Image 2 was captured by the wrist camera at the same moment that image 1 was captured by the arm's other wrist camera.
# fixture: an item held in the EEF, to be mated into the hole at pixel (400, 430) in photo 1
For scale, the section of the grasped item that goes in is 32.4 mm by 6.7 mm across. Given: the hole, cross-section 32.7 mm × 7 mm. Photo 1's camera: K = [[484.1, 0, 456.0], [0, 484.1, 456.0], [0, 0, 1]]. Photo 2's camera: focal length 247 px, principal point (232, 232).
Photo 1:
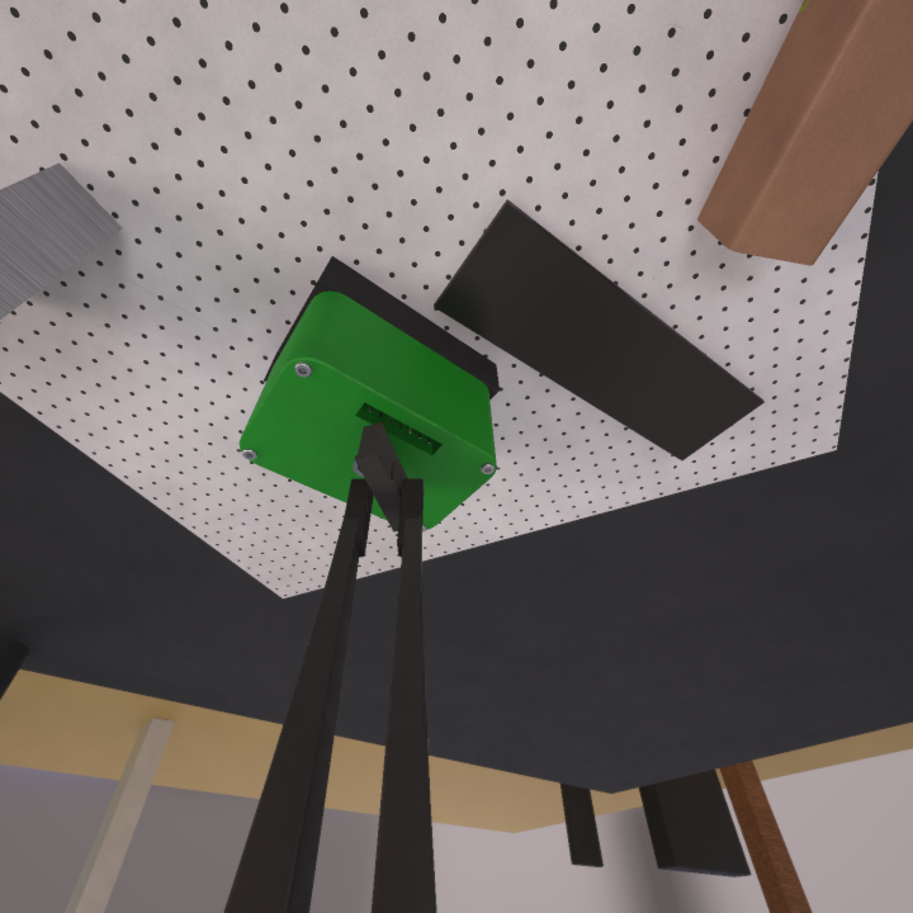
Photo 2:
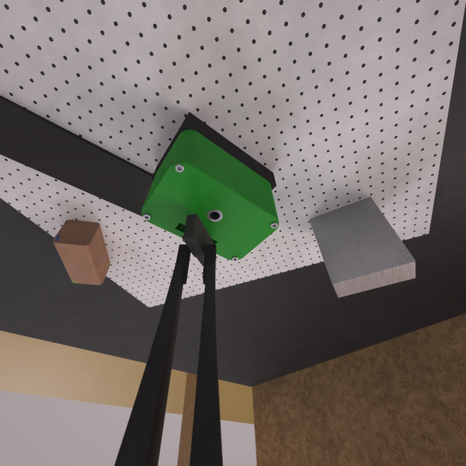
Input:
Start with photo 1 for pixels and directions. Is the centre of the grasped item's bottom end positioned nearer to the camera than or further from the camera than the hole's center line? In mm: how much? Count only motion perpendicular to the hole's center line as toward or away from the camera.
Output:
11 mm further
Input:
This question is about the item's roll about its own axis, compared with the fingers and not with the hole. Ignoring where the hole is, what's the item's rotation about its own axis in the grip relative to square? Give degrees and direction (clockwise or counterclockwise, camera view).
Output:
17.5° counterclockwise
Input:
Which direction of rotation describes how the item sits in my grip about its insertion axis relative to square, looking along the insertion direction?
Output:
Counterclockwise
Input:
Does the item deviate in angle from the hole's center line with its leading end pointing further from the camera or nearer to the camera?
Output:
further
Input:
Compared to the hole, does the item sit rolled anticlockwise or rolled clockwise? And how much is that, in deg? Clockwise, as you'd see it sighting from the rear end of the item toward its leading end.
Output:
36.5° clockwise
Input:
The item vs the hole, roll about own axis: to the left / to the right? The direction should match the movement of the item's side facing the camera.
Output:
right
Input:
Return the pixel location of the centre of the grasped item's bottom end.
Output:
(389, 459)
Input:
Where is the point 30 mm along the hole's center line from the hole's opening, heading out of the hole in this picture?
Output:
(393, 493)
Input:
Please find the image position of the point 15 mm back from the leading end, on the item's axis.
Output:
(386, 485)
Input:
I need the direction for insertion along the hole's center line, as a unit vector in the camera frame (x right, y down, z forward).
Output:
[-0.01, -0.70, 0.72]
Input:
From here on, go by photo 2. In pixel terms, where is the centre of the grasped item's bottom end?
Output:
(201, 229)
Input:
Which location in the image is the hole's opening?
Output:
(196, 235)
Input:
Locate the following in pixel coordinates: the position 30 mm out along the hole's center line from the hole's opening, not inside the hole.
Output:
(192, 267)
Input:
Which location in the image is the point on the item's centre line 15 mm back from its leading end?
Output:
(199, 246)
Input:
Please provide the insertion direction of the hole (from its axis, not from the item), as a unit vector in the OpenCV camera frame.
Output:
[-0.01, -0.70, 0.72]
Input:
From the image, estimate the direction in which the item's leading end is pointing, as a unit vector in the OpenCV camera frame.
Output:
[0.01, -0.78, 0.62]
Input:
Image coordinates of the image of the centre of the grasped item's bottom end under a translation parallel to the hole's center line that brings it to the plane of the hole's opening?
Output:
(201, 225)
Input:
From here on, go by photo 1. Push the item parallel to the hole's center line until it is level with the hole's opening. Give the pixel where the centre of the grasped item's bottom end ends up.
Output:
(390, 451)
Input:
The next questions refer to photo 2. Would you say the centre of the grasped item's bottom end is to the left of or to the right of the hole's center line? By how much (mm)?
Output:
2 mm right
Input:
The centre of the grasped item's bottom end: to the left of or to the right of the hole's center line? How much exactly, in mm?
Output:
2 mm right
